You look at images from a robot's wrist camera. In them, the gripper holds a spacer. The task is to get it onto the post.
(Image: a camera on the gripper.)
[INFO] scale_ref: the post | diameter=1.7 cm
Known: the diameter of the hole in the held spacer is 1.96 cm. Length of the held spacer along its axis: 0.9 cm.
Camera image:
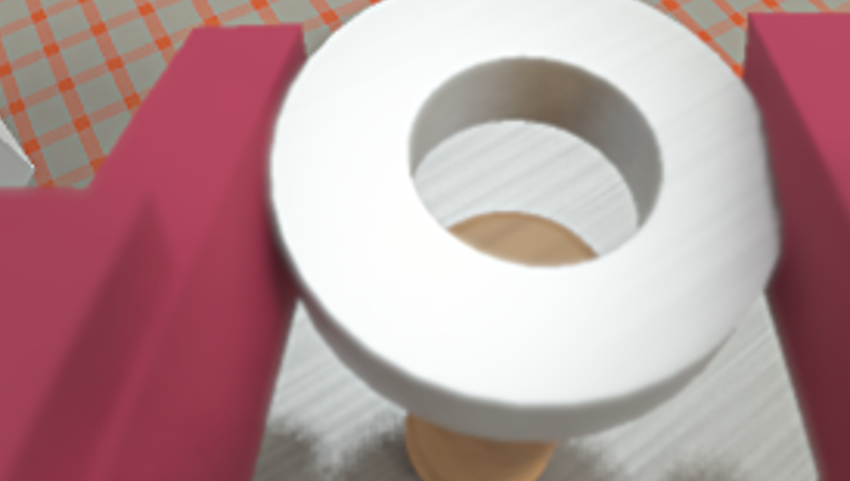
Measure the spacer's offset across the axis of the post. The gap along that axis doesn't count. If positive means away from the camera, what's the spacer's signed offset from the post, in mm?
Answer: +6.7 mm

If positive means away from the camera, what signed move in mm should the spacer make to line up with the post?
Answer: -6.7 mm
